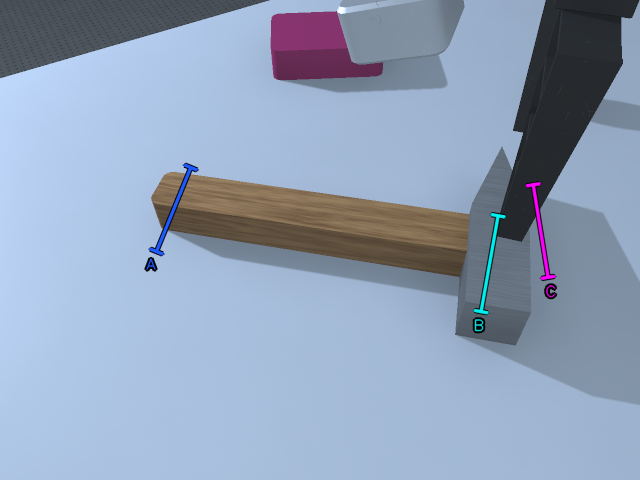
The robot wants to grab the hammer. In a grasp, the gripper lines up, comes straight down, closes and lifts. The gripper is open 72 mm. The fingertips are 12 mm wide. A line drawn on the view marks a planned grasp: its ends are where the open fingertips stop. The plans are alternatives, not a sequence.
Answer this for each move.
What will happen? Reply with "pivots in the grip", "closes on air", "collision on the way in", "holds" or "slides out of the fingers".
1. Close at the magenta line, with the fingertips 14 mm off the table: closes on air
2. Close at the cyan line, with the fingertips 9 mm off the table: collision on the way in
